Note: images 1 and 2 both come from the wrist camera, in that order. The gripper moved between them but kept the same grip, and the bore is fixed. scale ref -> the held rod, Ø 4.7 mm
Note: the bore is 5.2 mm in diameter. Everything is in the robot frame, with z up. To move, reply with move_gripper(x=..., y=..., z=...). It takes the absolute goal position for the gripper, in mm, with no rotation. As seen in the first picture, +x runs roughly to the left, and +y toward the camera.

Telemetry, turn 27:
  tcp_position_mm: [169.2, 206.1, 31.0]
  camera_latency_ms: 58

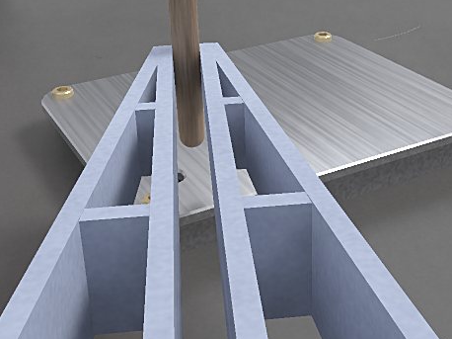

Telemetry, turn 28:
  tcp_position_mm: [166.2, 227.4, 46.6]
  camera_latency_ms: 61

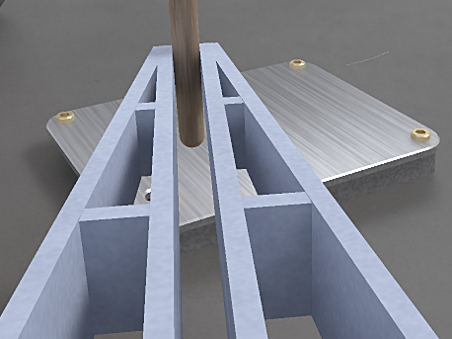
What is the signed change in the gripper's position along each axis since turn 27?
[-3.0, 21.3, 15.6]
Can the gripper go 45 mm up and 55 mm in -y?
move_gripper(x=166.2, y=172.4, z=91.6)
